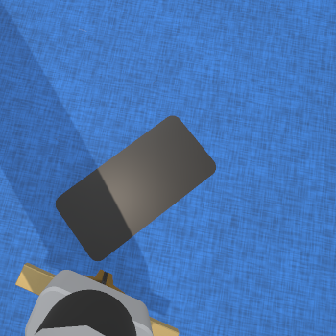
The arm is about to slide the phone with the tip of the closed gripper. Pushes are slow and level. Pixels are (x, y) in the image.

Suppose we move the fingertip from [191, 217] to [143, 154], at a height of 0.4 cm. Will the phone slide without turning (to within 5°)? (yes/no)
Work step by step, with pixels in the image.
In the image, it goes mostly up.
The center of mass is at [136, 185].
The push's line passes right of the center of mass.
Pushing up, right of the center of mass, turns it counterclockwise.
Answer: no
